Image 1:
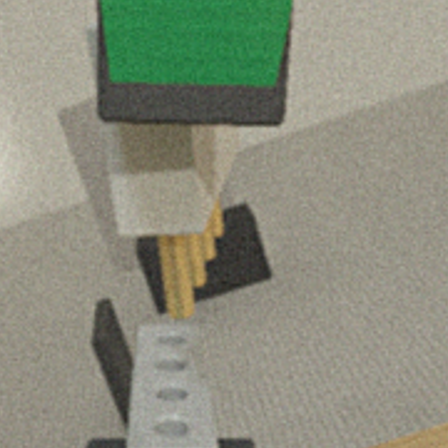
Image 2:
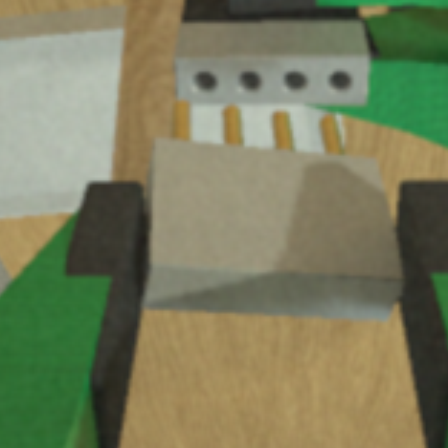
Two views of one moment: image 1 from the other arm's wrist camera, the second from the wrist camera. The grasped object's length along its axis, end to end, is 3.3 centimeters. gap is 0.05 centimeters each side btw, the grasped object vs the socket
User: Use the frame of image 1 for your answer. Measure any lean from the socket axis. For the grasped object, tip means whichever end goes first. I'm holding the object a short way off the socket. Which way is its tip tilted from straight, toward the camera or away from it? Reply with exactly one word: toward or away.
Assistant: away

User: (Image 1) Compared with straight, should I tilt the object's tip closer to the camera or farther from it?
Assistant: Closer to the camera.

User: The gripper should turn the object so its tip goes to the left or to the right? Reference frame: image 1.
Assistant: So the tip goes to the left.

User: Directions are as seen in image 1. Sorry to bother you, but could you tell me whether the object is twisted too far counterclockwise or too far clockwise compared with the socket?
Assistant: Clockwise

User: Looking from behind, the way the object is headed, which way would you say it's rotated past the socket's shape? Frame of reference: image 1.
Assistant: Clockwise.

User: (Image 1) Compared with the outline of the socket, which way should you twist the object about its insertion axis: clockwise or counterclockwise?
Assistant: Twist it counterclockwise.

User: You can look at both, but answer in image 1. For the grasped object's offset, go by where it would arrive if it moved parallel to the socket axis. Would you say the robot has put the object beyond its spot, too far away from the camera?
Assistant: Yes

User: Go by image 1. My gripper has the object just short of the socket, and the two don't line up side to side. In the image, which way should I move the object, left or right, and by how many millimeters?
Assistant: Left, 3.5 mm

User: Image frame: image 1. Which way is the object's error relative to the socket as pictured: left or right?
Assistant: Right

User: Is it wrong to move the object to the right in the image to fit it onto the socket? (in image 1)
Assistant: Yes

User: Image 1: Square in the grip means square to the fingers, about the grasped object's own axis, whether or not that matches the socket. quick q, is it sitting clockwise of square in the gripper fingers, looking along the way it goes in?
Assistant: yes
